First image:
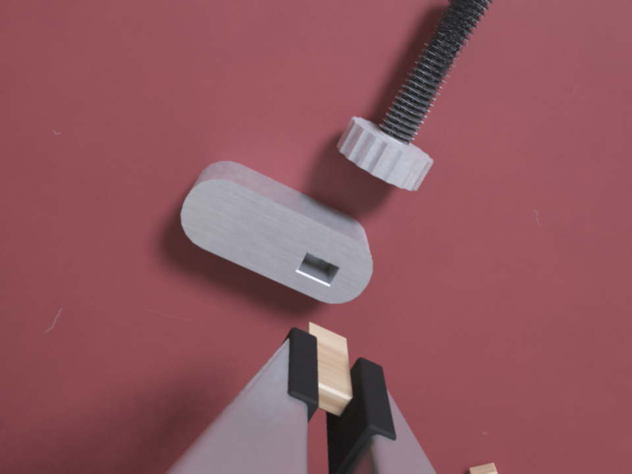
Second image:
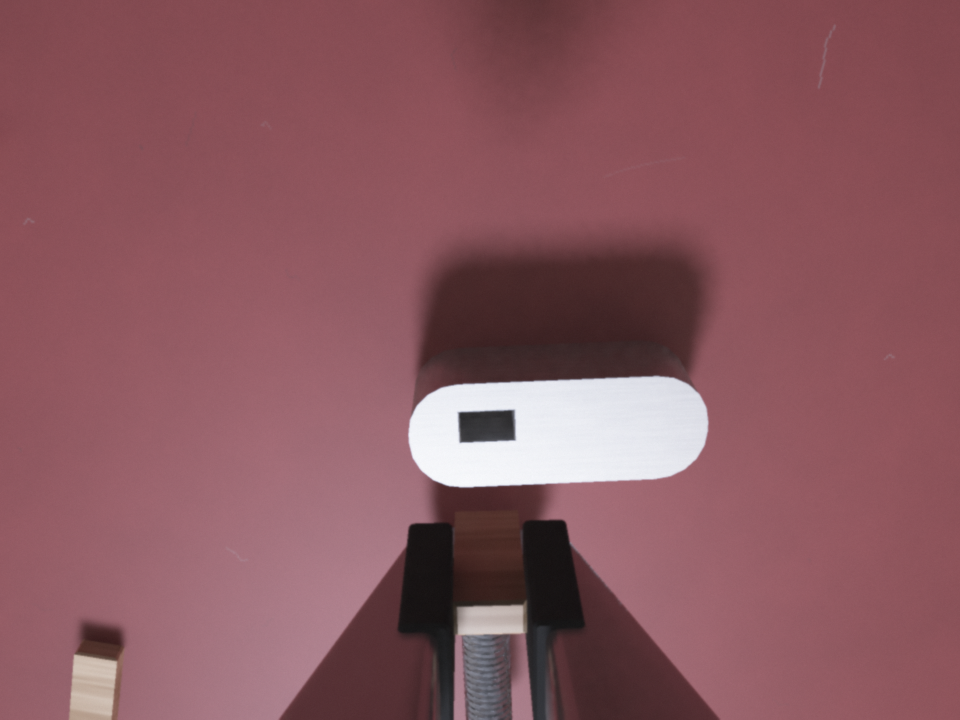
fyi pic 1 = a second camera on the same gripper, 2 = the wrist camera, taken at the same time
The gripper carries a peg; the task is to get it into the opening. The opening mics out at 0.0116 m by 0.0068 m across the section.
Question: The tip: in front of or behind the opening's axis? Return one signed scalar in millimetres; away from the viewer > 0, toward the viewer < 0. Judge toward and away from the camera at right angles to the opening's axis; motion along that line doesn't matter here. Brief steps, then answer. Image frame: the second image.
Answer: The second image: tip at [486, 524], opening at [486, 426]
The first image: tip at [322, 337], opening at [318, 269]
Let g be the gap along the axis, d the offset away from the second image's camera, and s the offset to the right in the second image
s ≈ -0.8 mm
In the second image it looks 16.9 mm out along the axis: 0.43 g + 0.9 d = 16.9
In the first image it looks 17.9 mm out along the axis: 0.42 g - 0.8 d - 0.44 s = 17.9
Solving: g = 40.6 mm, d = -0.6 mm
Answer: -0.6

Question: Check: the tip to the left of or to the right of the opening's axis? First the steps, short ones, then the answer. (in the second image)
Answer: Tip at [486, 524], opening at [486, 426]
Gap along the axis ≈ 40.7 mm
Pushed straight in, it lands at [482, 423]
Its miss has a component of 3.9 px to the left
Scale that way ≈ 4.7 px/mm
Offset = 3.9 / 4.7 = 0.8 mm
Answer: Left
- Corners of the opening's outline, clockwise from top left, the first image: [306, 253], [339, 268], [329, 285], [297, 270]
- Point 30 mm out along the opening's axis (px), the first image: [320, 314]
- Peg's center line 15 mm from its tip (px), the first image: [323, 370]
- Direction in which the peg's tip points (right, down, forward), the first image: [-0.01, -0.37, 0.93]
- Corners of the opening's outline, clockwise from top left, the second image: [458, 412], [513, 410], [514, 439], [460, 441]
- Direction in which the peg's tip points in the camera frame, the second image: [-0.01, -0.37, 0.93]
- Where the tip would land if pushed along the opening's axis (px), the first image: [319, 272]
